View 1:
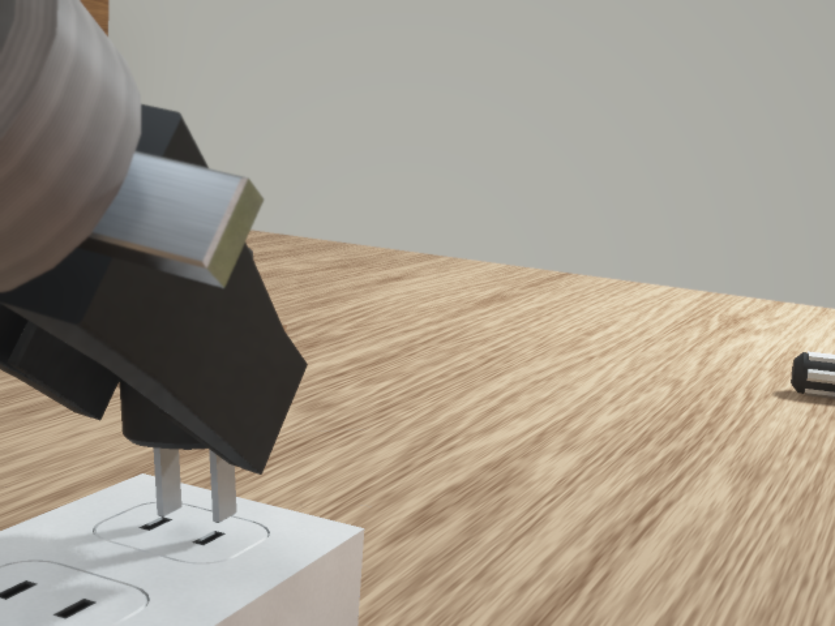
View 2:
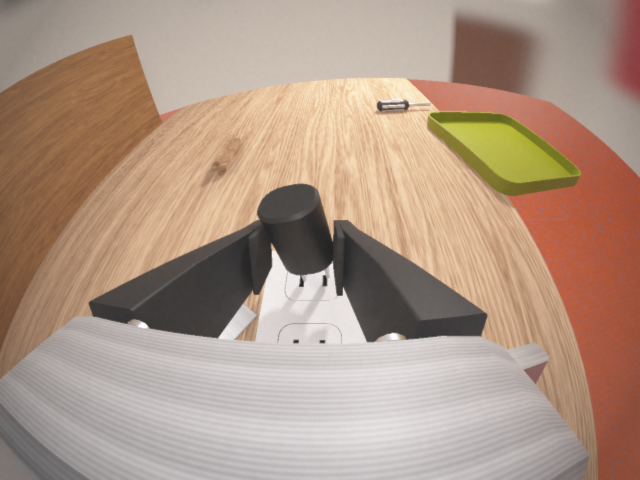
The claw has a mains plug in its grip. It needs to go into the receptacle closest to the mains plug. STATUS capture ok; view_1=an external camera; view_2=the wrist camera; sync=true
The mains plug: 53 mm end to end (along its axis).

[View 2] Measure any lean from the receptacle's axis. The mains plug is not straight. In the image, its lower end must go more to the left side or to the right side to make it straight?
left

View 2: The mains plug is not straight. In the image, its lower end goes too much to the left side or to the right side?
right

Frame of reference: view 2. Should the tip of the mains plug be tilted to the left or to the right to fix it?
The tip should be tilted to the left.

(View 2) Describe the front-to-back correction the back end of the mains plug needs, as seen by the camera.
Leaning toward the camera

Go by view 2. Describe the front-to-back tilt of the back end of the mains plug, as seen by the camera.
Leaning away from the camera

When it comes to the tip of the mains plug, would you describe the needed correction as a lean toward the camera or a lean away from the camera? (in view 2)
Away

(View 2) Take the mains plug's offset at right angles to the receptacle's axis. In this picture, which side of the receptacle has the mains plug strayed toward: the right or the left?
It has strayed toward the right.

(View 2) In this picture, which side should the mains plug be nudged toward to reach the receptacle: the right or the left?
It should be nudged toward the left.

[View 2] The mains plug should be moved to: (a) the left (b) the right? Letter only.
a

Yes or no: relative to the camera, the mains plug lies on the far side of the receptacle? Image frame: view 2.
Yes

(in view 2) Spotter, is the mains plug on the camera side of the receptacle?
No
